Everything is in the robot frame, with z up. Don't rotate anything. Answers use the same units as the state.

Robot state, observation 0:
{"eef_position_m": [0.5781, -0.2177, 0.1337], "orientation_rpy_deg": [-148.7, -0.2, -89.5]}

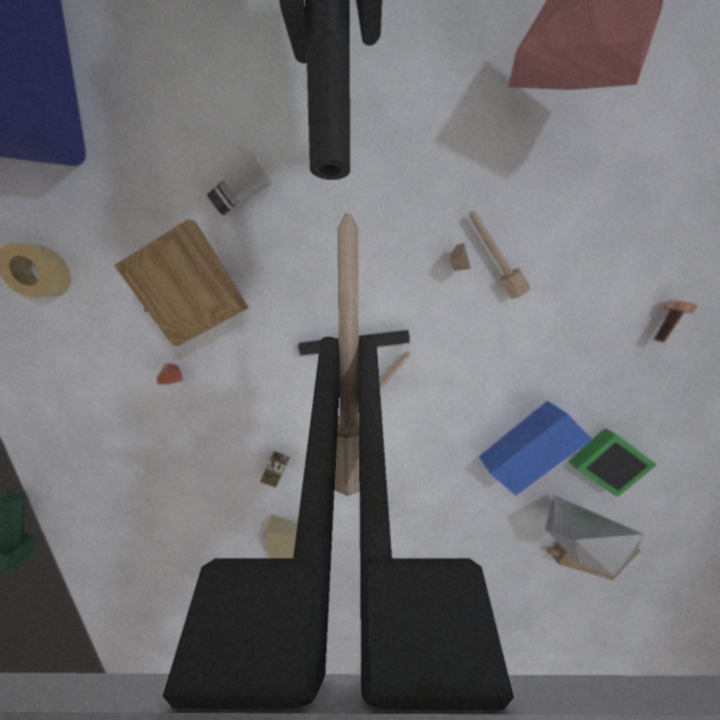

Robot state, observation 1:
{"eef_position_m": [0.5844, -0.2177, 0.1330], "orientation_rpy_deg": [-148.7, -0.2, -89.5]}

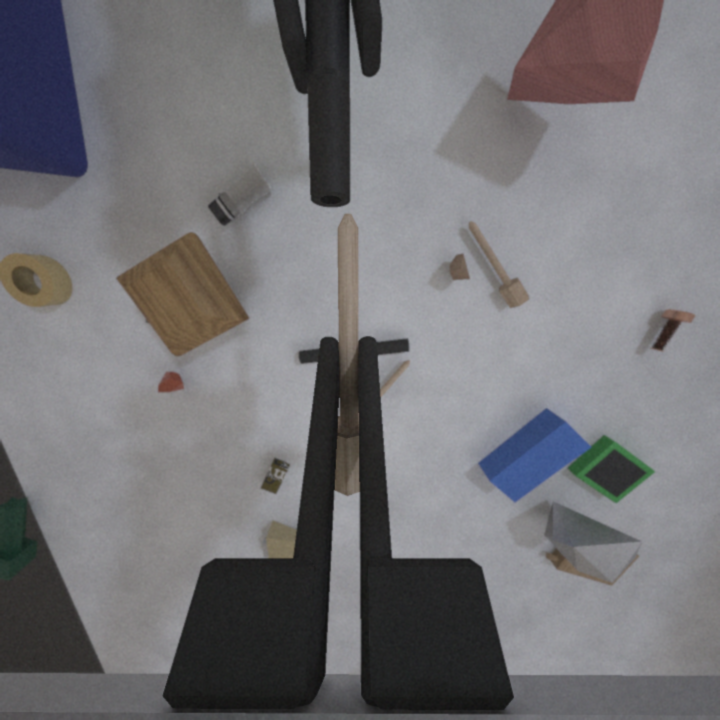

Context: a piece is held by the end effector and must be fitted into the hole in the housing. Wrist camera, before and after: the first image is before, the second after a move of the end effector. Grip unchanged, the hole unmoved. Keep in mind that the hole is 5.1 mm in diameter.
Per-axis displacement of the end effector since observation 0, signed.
[0.0063, 0.0000, -0.0007]
